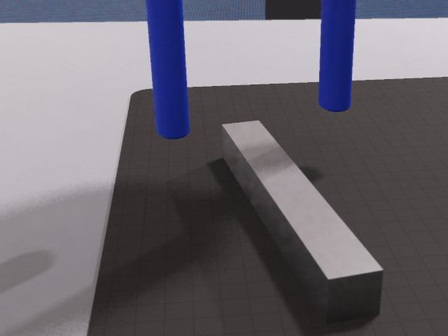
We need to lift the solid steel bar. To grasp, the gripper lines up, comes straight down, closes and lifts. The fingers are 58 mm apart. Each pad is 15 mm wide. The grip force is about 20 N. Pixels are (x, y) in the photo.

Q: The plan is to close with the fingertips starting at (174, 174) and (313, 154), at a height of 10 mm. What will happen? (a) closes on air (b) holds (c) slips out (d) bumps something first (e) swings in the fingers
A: b
